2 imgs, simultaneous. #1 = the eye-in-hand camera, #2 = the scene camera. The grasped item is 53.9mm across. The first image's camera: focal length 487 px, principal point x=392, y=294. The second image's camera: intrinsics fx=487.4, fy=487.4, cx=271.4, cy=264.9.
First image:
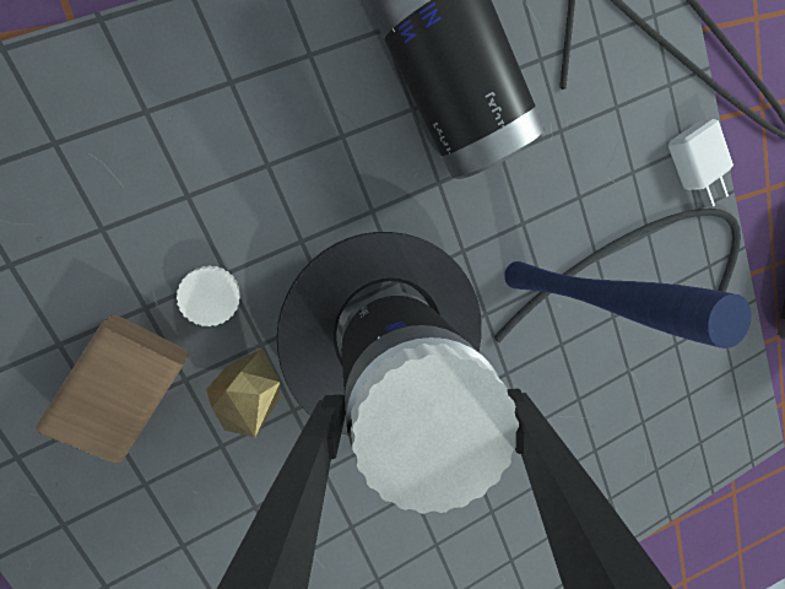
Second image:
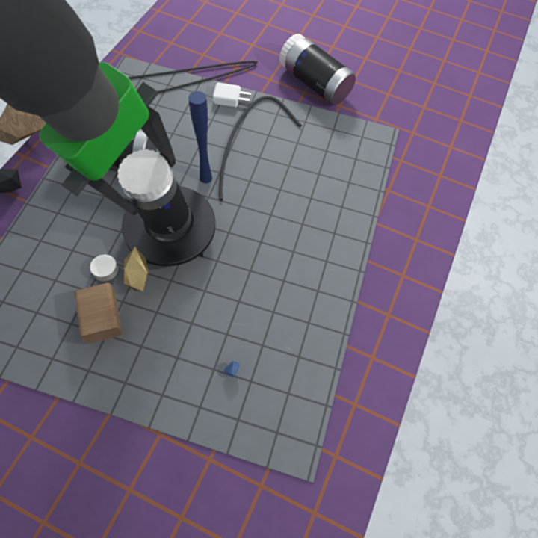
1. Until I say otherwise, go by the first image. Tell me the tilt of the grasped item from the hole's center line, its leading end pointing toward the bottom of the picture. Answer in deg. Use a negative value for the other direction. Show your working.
Leading end at x=392, y=341
50 mm back along its center line: x=406, y=372
If it were straight, that would be at x=425, y=370
The difference has a component of 0.7 px toward the bottom of the picture
At about 2.27 px/mm, that's 0.7 / 2.27 = 0.3 mm
Its tail end leans asin(0.3 / 50) = 0° that way
Answer: 0
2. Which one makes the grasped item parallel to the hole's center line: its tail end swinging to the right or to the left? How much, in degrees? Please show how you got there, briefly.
Leading end at x=392, y=341
50 mm back along its center line: x=406, y=372
If it were straight, that would be at x=425, y=370
The difference has a component of 18.0 px to the left
At about 2.24 px/mm, that's 18.0 / 2.24 = 8.0 mm
Its tail end leans asin(8.0 / 50) = 9° that way, so its leading end points to the right
Answer: Right, 9°
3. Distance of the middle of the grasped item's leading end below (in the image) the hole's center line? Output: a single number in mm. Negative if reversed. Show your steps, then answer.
Leading end at x=392, y=341, hole at x=389, y=334
Gap along the axis ≈ 6.2 mm
Pushed straight in, it lands at x=389, y=338
Its miss has a component of 4.7 px toward the bottom of the picture
Scale that way ≈ 1.82 px/mm
Offset = 4.7 / 1.82 = 2.6 mm
Answer: 2.6
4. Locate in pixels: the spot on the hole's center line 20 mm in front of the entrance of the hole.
x=400, y=343
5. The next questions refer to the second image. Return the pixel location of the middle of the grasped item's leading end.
x=169, y=219
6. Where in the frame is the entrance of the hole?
x=168, y=220
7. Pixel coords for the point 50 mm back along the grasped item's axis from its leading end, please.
x=158, y=199
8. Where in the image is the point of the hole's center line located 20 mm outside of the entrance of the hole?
x=166, y=211
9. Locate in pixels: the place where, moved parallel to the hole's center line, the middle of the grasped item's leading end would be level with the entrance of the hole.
x=170, y=221
